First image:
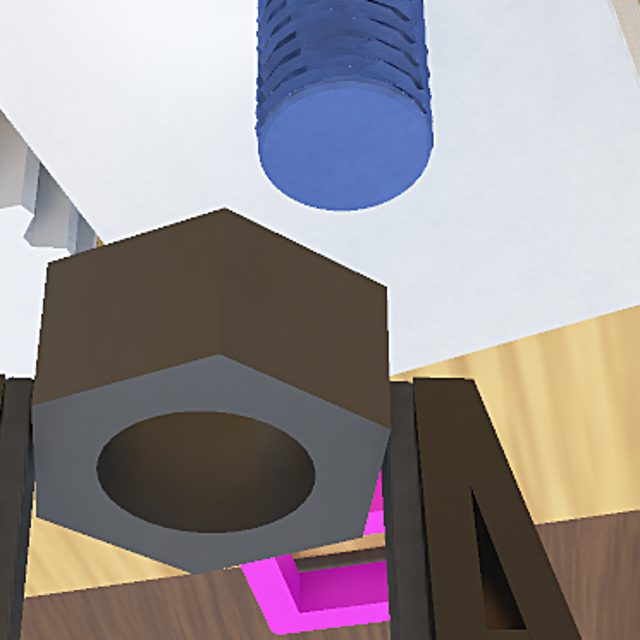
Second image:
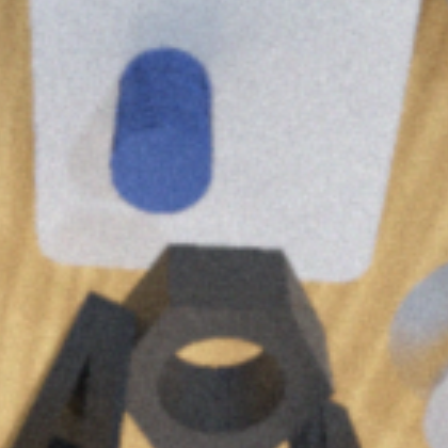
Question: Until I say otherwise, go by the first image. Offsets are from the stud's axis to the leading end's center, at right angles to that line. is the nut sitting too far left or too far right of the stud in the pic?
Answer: too far left
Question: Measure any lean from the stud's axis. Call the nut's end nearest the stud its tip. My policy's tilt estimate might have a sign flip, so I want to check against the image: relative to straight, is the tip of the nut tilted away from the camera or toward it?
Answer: The tip is tilted toward the camera.
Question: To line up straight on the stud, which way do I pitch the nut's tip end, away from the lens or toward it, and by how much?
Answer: Away from the lens, 2.4°
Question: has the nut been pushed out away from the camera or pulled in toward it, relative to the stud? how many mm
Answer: pulled in toward the camera, 2 mm
